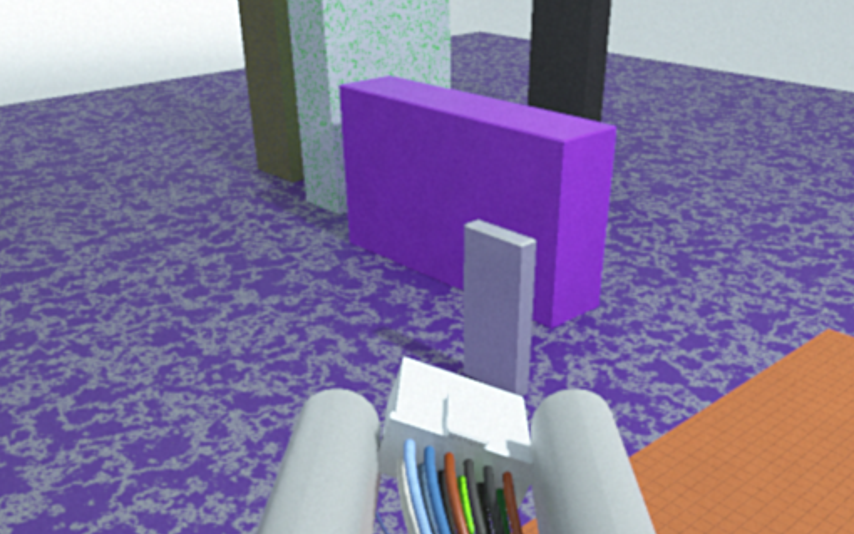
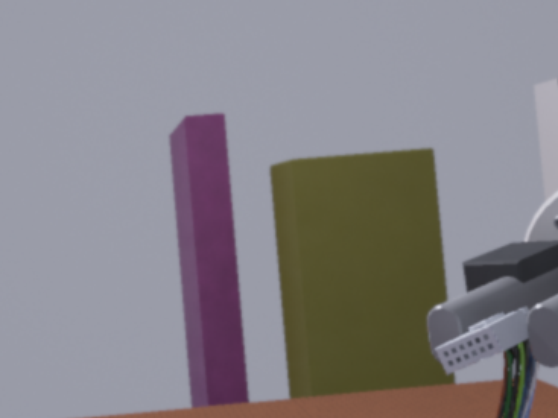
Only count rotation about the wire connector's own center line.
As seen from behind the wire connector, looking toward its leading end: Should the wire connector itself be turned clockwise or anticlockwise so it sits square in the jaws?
Anticlockwise
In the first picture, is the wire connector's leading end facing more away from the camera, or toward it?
Away
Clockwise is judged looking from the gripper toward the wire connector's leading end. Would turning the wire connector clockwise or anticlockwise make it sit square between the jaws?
Anticlockwise
